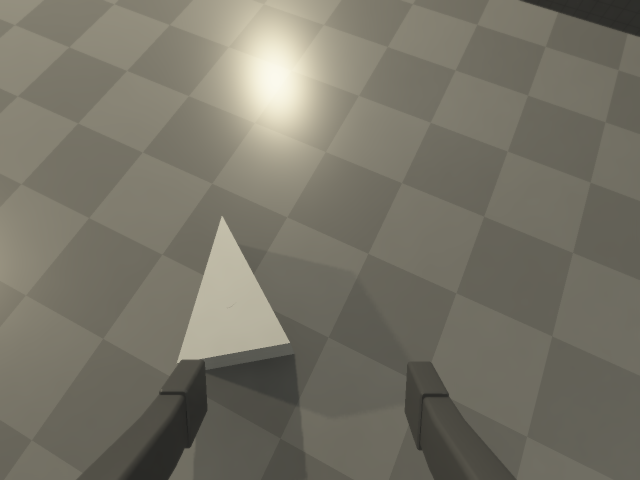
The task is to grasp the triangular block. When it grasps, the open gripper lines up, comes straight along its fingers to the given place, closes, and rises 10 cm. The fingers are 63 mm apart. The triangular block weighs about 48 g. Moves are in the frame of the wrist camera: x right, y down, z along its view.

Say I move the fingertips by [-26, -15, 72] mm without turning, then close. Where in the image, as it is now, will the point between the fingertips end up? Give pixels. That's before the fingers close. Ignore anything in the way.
[260, 302]

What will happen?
It's held firmly, and lifts cleanly.

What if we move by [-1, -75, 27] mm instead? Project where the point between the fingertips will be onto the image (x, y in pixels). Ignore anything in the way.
[306, 165]

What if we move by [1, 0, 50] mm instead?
[311, 344]

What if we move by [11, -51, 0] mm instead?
[340, 226]

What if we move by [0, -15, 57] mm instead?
[310, 308]

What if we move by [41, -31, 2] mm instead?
[432, 288]
